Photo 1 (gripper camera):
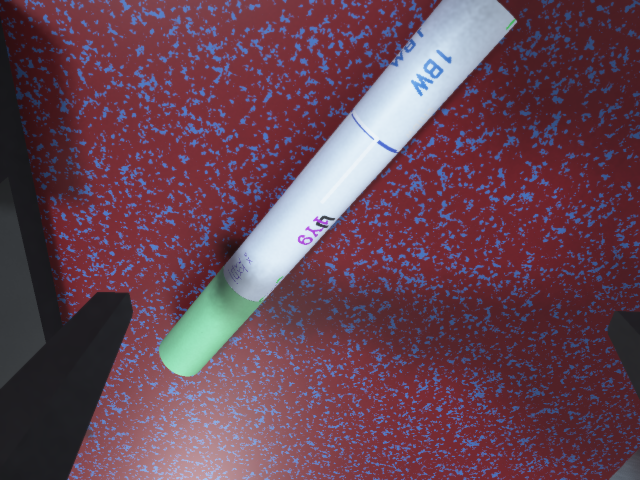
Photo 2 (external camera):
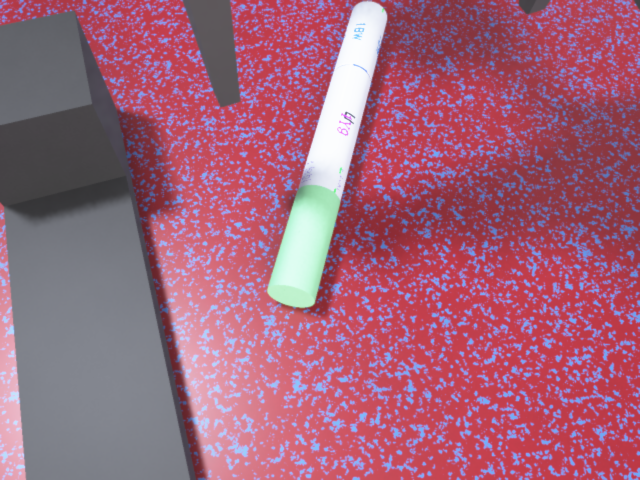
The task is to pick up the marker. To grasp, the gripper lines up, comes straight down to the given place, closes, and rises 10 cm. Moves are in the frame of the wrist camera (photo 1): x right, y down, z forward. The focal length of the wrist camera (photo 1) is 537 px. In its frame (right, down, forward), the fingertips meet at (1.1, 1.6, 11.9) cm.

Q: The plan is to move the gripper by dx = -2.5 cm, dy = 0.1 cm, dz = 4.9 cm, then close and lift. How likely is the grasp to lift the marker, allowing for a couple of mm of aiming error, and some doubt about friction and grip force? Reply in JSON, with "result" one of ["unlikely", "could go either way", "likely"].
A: {"result": "could go either way"}

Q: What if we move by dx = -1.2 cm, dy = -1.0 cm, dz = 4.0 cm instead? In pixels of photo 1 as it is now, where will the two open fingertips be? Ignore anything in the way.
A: (139, 251) and (497, 264)

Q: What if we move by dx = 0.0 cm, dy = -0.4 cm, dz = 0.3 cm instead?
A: (135, 281) and (604, 299)

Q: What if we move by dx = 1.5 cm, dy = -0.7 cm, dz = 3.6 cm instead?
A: (225, 264) and (593, 277)

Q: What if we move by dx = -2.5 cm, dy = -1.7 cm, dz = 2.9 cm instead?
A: (79, 229) and (464, 243)
